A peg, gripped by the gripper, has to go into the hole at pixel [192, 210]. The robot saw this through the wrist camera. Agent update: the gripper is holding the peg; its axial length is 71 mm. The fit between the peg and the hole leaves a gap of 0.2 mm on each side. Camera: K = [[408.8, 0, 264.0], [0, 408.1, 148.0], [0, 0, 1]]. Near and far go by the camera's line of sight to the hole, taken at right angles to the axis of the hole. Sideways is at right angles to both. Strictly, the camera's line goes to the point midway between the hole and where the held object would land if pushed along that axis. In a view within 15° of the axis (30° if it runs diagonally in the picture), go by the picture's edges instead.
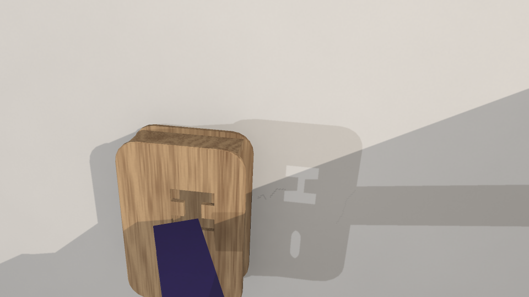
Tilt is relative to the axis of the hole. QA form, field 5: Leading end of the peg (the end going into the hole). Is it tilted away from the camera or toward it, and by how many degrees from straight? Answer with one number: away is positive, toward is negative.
13°

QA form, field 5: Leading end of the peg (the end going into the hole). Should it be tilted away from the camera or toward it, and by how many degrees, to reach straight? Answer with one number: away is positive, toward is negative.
-13°

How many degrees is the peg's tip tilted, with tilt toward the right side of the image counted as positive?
-21°

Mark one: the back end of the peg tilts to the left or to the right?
right

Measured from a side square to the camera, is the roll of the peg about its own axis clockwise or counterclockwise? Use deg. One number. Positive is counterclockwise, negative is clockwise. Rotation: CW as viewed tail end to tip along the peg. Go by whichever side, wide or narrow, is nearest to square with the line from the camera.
-6

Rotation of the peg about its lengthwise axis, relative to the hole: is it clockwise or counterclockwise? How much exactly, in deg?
3° counterclockwise

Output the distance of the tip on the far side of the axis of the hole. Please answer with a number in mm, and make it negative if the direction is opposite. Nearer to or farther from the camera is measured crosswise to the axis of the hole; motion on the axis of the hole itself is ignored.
10

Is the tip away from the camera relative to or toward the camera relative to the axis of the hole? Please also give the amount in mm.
10 mm away
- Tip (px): (177, 240)
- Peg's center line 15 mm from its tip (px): (183, 267)
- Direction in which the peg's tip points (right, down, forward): [-0.31, -0.35, 0.88]
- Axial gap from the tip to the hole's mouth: 5 mm
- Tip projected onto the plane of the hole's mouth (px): (182, 232)
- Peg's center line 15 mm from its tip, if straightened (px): (162, 269)
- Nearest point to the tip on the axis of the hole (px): (188, 218)
